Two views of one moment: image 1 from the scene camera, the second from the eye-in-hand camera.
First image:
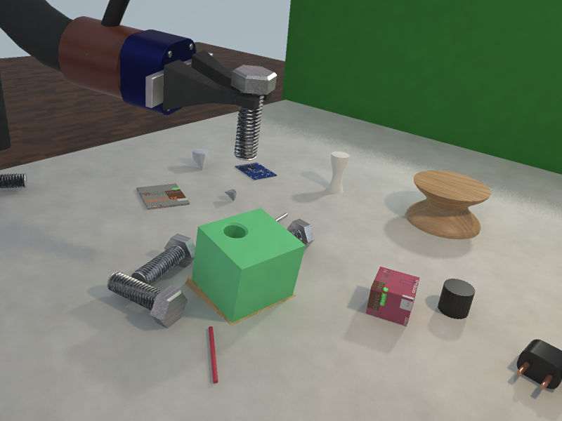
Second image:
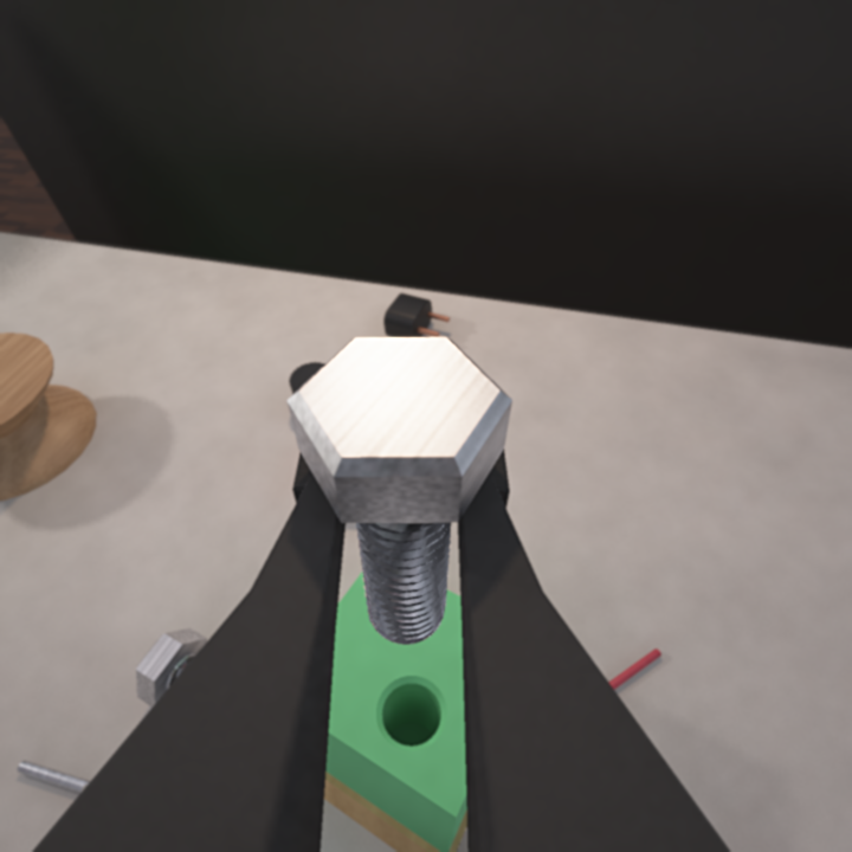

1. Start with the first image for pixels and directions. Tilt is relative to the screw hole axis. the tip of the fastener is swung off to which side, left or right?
right
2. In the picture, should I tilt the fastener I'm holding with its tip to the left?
Yes
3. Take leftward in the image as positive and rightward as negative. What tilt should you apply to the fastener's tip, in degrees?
2°
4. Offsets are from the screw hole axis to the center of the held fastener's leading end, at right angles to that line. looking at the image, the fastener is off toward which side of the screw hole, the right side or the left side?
the left side
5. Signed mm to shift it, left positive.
-1.8 mm
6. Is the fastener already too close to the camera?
No
